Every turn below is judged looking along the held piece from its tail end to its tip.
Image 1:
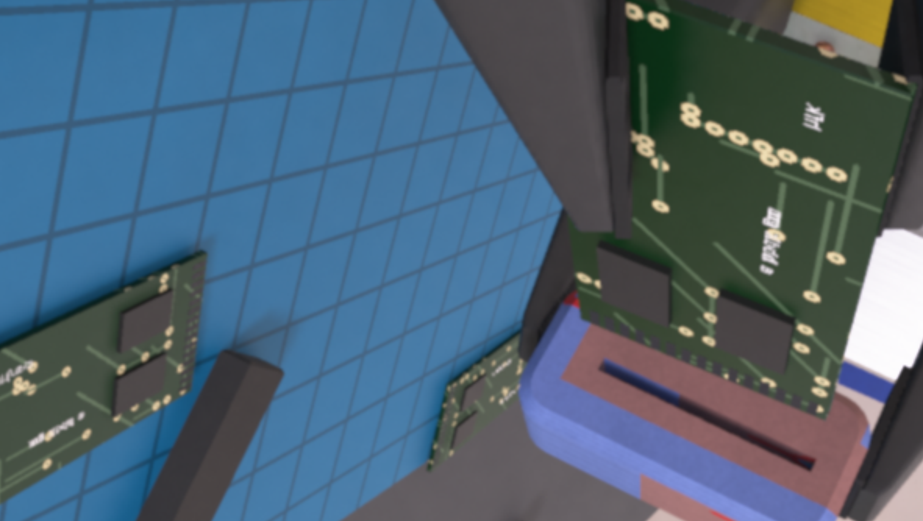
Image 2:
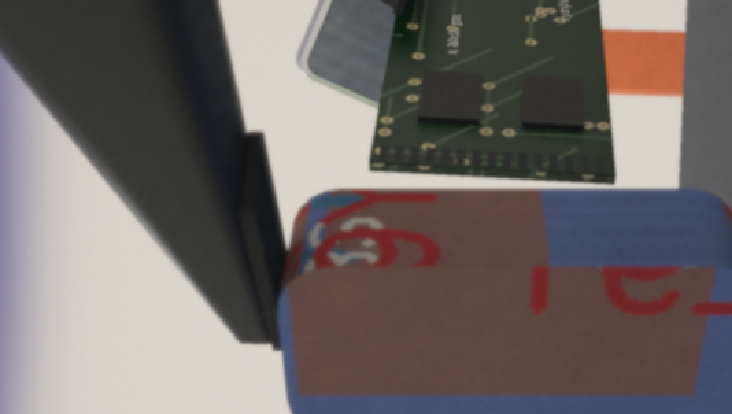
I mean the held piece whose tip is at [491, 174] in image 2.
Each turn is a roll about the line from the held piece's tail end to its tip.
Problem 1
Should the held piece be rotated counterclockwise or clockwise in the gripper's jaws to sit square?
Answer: Counterclockwise
